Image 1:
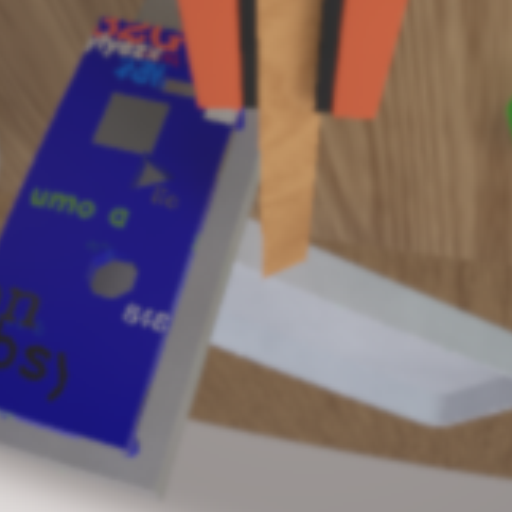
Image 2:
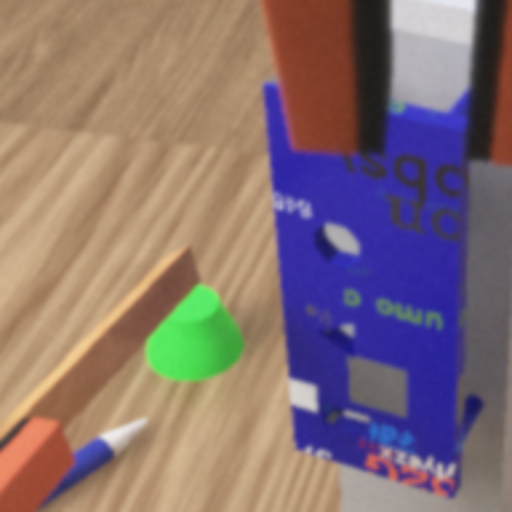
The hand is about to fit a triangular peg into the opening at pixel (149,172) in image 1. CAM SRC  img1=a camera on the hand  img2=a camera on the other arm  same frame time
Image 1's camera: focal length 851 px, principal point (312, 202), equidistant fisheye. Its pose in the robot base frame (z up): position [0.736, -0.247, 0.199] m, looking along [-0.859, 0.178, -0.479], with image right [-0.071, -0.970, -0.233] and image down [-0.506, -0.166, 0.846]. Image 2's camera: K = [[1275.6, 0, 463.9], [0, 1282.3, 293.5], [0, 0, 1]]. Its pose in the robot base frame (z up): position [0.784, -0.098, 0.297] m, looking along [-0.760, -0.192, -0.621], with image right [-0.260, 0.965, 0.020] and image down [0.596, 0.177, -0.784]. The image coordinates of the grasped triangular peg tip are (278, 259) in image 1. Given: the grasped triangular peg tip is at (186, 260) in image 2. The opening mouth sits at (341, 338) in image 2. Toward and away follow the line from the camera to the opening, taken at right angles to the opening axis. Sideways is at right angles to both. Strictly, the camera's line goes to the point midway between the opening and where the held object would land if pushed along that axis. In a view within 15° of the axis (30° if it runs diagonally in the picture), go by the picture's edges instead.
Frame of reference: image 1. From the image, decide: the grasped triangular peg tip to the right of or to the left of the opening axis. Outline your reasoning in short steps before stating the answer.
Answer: Tip at (278, 259), opening at (149, 172)
Gap along the axis ≈ 6.5 mm
Pushed straight in, it lands at (278, 272)
Its miss has a component of 114.7 px right
Scale that way ≈ 4.65 px/mm
Offset = 114.7 / 4.65 = 24.7 mm
Answer: right

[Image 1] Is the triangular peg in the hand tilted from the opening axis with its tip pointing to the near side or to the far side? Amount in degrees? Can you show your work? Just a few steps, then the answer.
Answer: Tip at (278, 259)
50 mm back along its center line: (281, 116)
If it were straight, that would be at (281, 116)
The difference has a component of 0.0 px to the far side
At about 5.55 px/mm, that's 0.0 / 5.55 = 0.0 mm
Its back end leans asin(0.0 / 50) = 0° that way
Answer: 0°

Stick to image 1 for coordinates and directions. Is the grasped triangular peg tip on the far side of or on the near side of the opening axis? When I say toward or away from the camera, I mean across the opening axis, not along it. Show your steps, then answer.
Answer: Image 1: tip at (278, 259), opening at (149, 172)
Image 2: tip at (186, 260), opening at (341, 338)
Let g be the gap along the axis, d the offset away from image 1's camera, and s the offset to the right in image 1
s ≈ 24.7 mm
In image 1 it looks -22.8 mm out along the axis: 0.53 g + 0.84 d - 0.1 s = -22.8
In image 2 it looks -37.3 mm across the axis (right is positive): 0.79 d - 0.61 s = -37.3
Solving: g = 6.2 mm, d = -28.1 mm
Answer: near side

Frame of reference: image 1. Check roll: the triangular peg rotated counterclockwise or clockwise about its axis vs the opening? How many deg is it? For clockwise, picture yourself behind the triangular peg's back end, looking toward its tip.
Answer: counterclockwise, 10°
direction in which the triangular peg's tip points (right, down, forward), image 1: [-0.04, 0.48, 0.87]
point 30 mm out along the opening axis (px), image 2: (277, 425)
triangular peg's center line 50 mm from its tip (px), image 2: (46, 406)
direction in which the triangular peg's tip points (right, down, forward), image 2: [0.37, -0.57, 0.73]
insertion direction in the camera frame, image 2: [0.37, -0.57, 0.73]
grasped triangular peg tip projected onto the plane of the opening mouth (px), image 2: (201, 244)
